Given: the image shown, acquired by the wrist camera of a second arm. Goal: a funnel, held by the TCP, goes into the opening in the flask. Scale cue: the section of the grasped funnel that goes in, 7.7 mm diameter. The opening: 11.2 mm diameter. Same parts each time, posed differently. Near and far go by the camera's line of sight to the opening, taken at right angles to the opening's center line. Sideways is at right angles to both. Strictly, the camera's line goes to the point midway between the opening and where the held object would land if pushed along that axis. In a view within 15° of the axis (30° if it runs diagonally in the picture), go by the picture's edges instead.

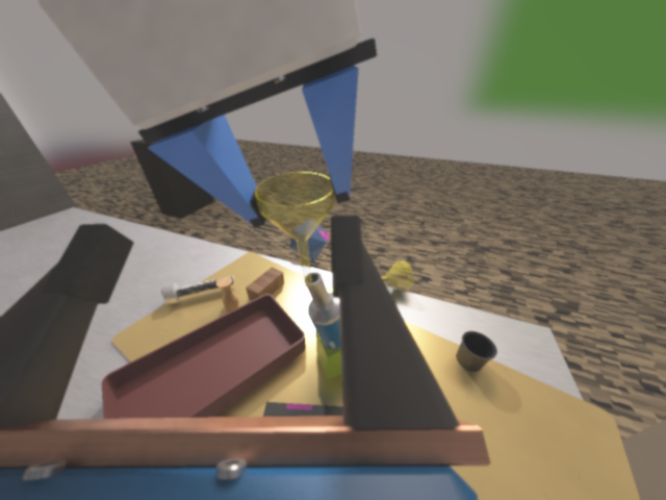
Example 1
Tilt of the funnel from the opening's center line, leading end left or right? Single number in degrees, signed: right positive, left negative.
-11.3

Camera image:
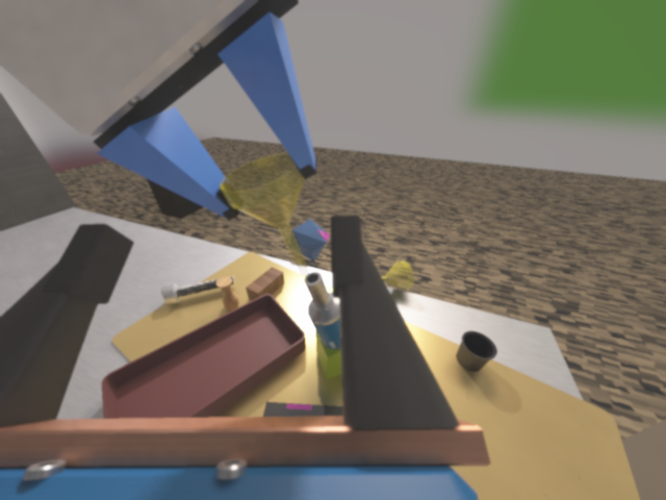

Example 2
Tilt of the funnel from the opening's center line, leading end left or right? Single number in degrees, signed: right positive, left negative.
0.0

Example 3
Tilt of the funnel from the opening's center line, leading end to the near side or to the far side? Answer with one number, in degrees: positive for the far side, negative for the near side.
0.0

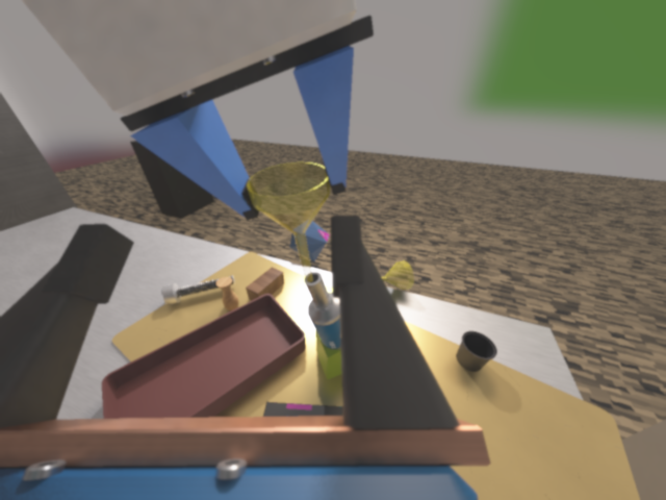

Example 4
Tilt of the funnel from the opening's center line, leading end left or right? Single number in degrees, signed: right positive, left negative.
-8.4

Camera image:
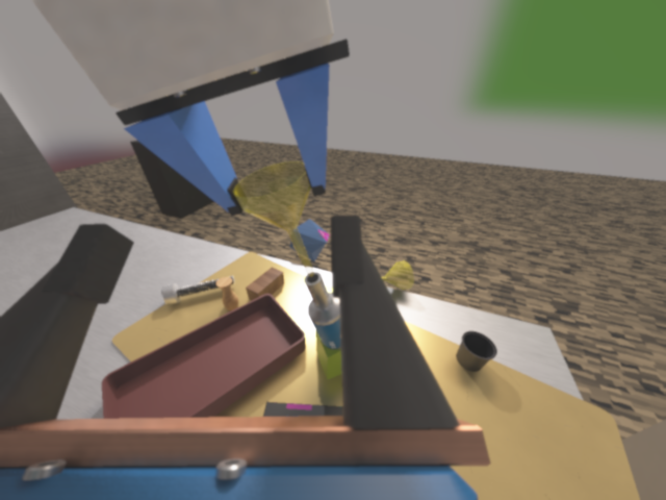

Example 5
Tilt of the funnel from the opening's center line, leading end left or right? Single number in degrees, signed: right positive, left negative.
0.0

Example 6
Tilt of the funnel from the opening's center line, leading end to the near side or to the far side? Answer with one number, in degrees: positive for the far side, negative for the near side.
0.0

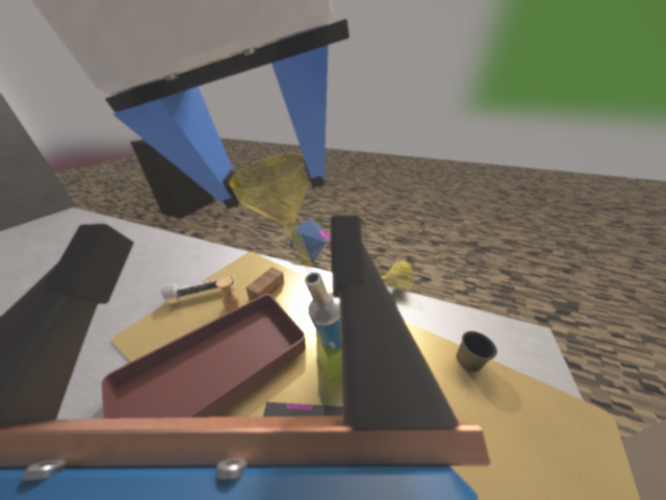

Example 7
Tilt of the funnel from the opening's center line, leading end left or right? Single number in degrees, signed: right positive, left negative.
0.0

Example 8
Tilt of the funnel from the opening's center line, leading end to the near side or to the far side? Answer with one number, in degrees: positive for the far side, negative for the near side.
0.0

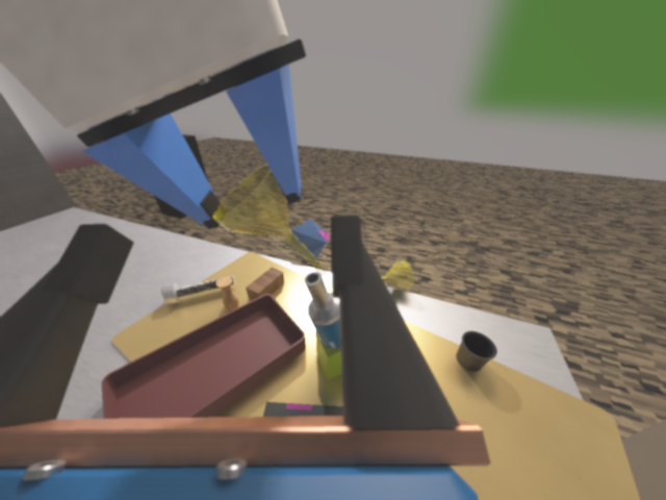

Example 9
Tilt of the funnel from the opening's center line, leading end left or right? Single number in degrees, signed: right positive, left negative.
19.4

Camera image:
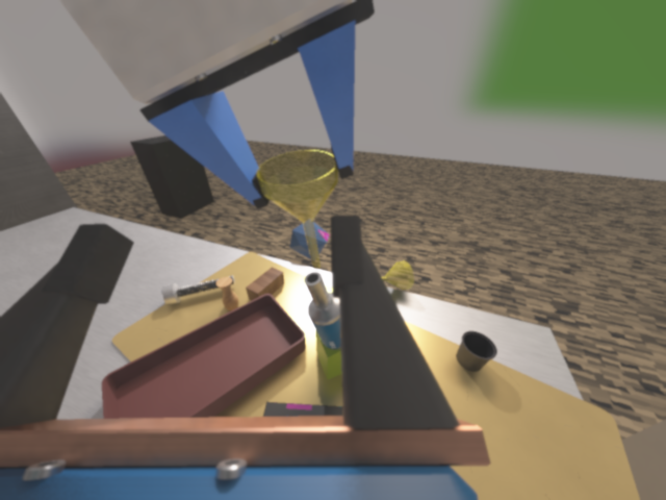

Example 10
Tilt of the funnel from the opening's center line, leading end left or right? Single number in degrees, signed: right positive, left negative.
-6.8

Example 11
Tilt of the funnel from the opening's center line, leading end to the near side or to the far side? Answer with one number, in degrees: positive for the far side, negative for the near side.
4.7

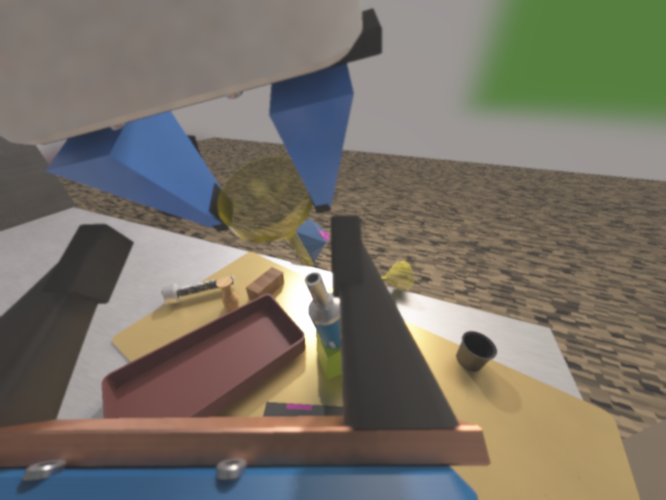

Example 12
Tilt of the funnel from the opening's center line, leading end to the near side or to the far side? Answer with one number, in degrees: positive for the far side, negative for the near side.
19.9
